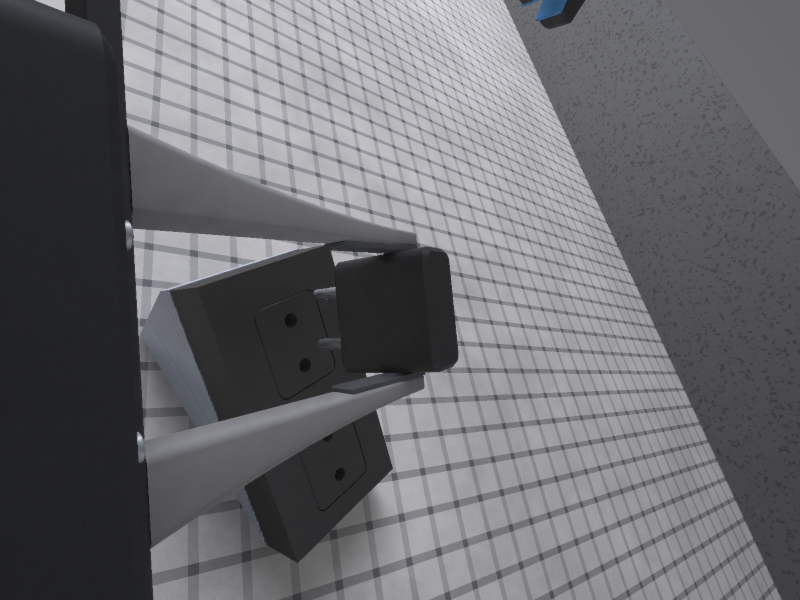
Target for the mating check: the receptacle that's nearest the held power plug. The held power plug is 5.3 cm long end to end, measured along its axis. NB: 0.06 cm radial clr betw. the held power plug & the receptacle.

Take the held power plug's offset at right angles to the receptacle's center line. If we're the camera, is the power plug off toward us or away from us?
away from us
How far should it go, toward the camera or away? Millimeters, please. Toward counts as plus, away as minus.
+2.5 mm
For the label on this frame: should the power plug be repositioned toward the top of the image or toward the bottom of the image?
Bottom
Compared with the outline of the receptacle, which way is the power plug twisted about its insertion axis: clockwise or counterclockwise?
It's twisted clockwise.
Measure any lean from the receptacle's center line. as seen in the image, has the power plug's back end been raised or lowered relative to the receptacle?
it's been raised.
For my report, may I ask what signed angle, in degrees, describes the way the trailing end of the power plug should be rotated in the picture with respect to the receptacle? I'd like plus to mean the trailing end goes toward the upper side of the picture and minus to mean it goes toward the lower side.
-4°
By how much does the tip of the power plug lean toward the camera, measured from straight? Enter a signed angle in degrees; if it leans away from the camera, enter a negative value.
9°
